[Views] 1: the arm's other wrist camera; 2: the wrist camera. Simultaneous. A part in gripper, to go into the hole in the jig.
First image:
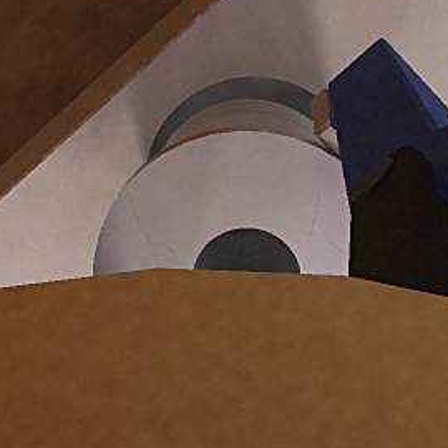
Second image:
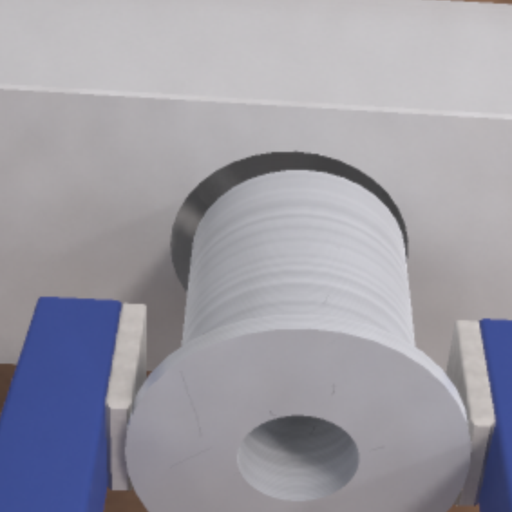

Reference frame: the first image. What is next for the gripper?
It's lined up and straight, so push it straight in.
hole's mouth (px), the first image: (253, 182)
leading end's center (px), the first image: (248, 193)
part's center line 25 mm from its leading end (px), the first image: (247, 260)
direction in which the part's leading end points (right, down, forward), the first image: [0.00, -0.21, 0.98]
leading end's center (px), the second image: (298, 258)
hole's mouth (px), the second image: (289, 250)
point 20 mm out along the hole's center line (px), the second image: (287, 369)
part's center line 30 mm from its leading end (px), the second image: (298, 451)
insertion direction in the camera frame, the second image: [0.00, -0.58, 0.81]
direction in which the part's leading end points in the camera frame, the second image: [0.00, -0.58, 0.81]
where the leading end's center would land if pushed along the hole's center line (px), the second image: (298, 249)
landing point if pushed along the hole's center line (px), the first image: (248, 189)
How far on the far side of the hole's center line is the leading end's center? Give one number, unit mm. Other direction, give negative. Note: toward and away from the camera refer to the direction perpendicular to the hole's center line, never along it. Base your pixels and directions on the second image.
-0.2
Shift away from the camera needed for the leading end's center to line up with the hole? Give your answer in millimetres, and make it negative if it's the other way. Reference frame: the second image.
0.2
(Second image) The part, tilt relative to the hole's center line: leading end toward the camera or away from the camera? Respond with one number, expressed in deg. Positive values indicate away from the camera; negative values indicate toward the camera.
0
